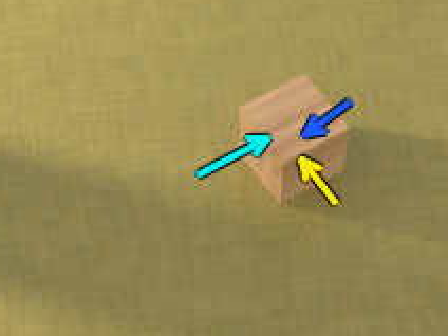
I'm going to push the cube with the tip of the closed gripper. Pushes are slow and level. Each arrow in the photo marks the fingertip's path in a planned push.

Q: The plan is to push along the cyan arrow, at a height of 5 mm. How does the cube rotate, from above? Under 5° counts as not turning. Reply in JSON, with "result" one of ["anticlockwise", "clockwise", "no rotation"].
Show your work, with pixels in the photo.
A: The push goes from (199, 174) to (267, 138).
In the photo, it goes mostly right.
The center of mass is at (292, 139). Projected to the push's height, it's at (291, 154).
The push's line passes above the center of mass.
Pushing right, above the center of mass, turns it clockwise.
Answer: {"result": "clockwise"}
